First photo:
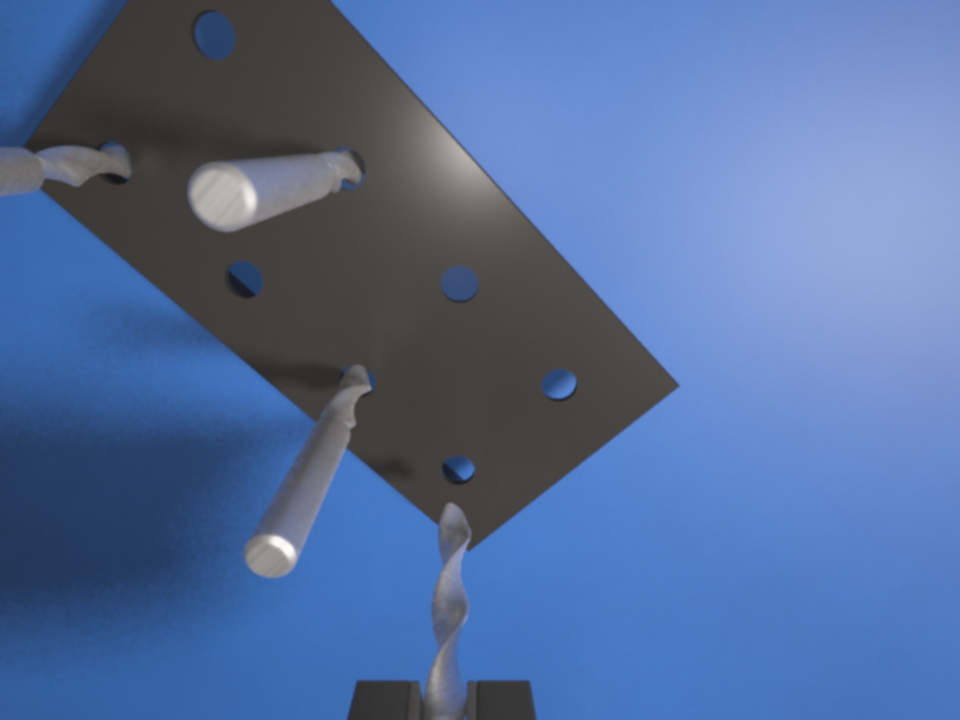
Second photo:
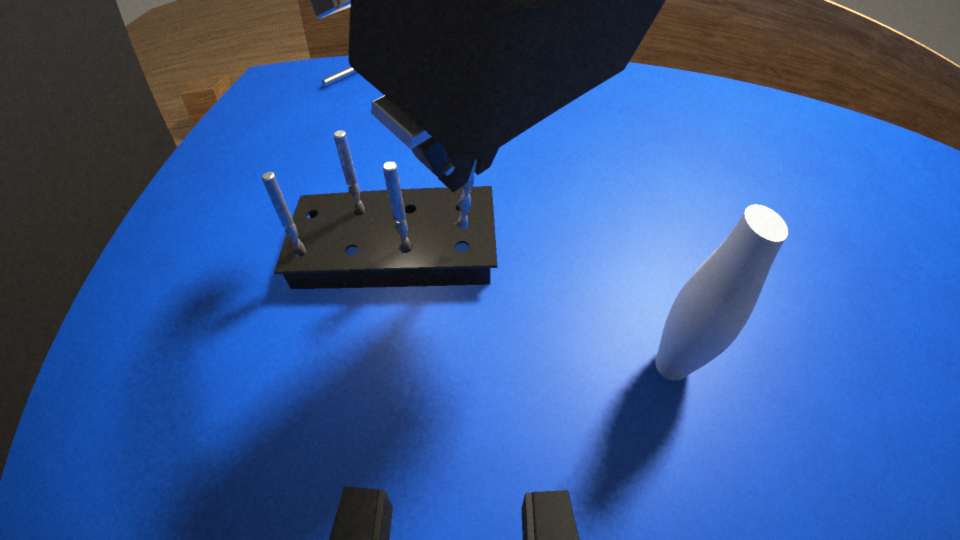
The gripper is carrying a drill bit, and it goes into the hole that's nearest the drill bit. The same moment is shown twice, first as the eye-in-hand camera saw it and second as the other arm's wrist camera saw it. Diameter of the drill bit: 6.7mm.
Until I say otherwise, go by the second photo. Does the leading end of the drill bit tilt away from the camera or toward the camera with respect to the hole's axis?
away
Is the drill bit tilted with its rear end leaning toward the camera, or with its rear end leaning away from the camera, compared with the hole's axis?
toward
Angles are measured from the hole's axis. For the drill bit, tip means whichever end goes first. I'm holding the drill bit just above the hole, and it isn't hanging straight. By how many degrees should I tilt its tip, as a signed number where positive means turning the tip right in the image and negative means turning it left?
6.2°
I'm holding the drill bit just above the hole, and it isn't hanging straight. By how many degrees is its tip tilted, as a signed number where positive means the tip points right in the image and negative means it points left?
-6.2°
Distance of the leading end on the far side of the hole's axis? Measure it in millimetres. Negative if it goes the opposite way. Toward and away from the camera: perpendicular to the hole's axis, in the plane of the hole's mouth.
-0.2
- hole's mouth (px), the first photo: (457, 470)
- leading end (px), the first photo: (455, 513)
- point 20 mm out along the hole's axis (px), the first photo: (454, 523)
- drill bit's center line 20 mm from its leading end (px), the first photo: (451, 595)
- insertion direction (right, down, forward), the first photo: [0.00, -0.36, 0.93]
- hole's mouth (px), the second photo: (462, 246)
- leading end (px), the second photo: (461, 226)
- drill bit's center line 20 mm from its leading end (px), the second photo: (464, 201)
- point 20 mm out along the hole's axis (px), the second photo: (460, 220)
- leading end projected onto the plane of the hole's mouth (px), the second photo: (462, 246)
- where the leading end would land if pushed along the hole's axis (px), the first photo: (458, 472)
